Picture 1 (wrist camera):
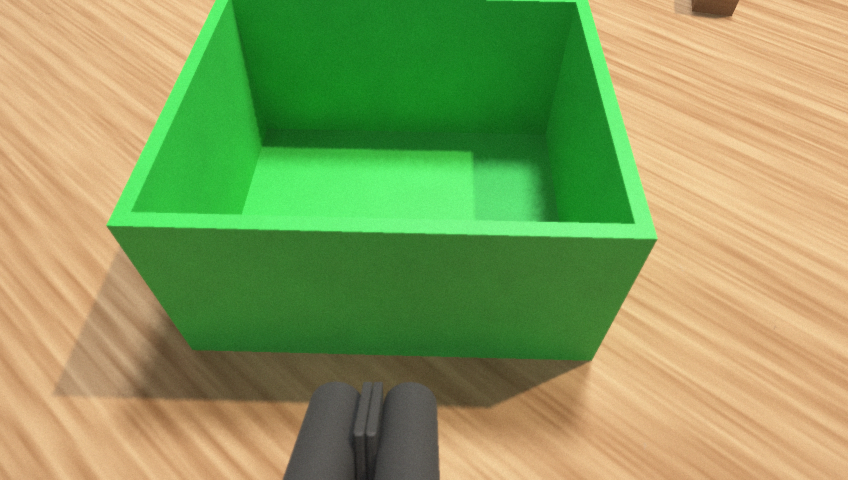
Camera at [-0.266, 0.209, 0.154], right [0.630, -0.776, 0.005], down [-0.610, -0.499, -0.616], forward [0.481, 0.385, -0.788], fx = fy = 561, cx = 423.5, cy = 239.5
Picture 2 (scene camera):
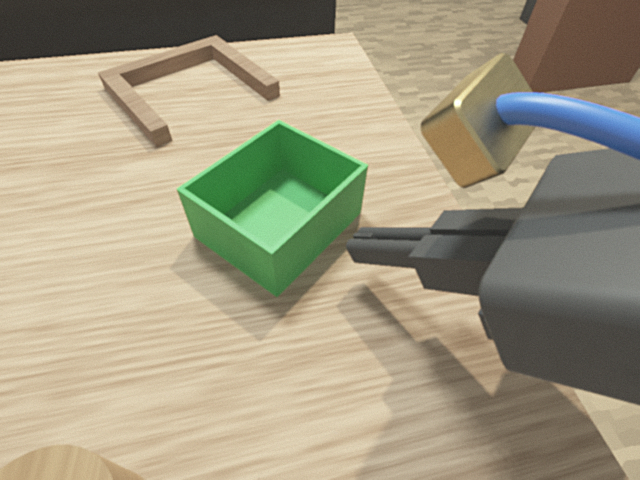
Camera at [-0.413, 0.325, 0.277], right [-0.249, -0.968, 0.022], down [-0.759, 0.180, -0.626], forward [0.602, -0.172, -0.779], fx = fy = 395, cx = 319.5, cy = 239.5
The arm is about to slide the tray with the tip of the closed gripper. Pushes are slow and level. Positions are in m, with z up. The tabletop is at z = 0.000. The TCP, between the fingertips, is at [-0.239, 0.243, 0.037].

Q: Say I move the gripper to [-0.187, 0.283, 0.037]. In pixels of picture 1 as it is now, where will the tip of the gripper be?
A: [393, 195]

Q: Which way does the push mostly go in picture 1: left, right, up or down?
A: up

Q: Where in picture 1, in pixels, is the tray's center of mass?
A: [398, 180]

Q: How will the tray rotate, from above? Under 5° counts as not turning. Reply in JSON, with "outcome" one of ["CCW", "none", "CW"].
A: {"outcome": "none"}

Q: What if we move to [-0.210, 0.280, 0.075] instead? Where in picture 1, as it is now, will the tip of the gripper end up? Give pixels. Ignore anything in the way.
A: [324, 139]

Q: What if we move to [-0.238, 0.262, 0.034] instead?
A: [316, 372]
